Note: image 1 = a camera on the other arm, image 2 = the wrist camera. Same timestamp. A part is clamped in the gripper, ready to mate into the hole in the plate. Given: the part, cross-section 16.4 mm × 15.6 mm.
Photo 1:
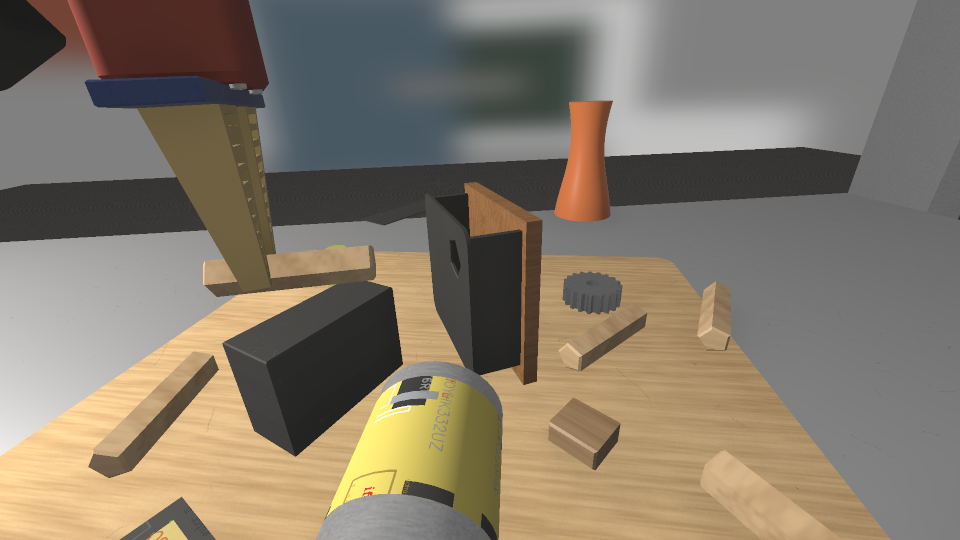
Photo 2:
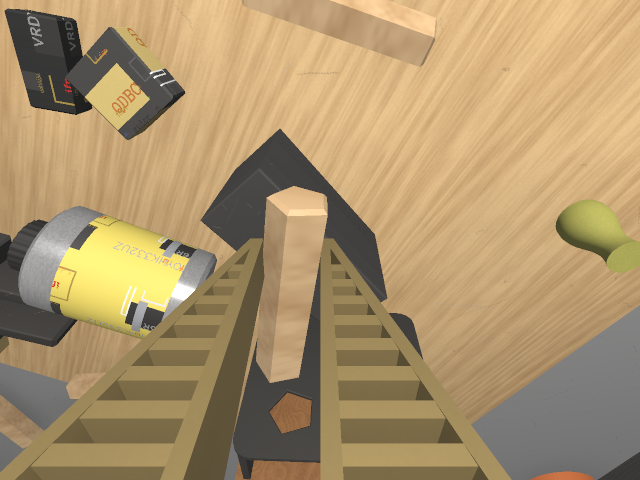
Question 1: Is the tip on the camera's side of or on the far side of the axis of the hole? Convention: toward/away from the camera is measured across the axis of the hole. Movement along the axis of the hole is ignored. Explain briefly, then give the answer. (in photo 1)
Photo 1: tip at (374, 260), hole at (454, 257)
Photo 2: tip at (279, 365), hole at (291, 410)
Let g be the gap along the axis, d the offset away from photo 1's camera, and s the offset downward in photo 1
s ≈ -4.3 mm
In photo 1 it looks 35.5 mm out along the axis: 0.97 g + 0.23 d = 35.5
In photo 2 it looks -3.0 mm across the axis (right is positive): 0.98 d - 0.21 s = -3.0
Solving: g = 37.5 mm, d = -4.0 mm
Answer: camera's side
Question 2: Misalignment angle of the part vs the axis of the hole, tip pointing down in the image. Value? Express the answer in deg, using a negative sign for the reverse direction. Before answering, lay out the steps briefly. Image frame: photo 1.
Tip at (374, 260)
50 mm back along its center line: (253, 272)
If it were straight, that would be at (248, 280)
The difference has a component of 6.8 px up in the image
At about 2.41 px/mm, that's 6.8 / 2.41 = 2.8 mm
Its rear end leans asin(2.8 / 50) = 3° that way, so its tip points down in the image
Answer: +3
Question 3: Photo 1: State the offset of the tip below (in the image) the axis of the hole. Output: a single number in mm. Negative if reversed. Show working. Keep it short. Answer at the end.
Tip at (374, 260), hole at (454, 257)
Gap along the axis ≈ 37.5 mm
Pushed straight in, it lands at (454, 248)
Its miss has a component of 9.1 px up in the image
Scale that way ≈ 2.09 px/mm
Offset = 9.1 / 2.09 = 4.4 mm
Answer: -4.4
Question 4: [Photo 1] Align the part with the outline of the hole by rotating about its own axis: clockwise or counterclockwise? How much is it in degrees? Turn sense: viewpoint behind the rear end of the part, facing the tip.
clockwise, 2 deg
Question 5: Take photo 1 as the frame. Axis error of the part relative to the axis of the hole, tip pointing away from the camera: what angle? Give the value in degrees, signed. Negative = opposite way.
-8
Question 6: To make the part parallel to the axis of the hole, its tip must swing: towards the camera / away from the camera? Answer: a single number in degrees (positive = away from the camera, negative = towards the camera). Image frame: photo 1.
+8
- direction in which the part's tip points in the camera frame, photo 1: [0.98, -0.11, 0.16]
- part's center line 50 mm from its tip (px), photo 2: (294, 251)
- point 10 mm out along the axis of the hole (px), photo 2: (290, 396)
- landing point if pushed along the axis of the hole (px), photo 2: (285, 423)
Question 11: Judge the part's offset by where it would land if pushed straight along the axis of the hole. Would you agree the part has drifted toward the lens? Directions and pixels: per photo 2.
Yes
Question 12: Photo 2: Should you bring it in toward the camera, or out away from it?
Out away from it
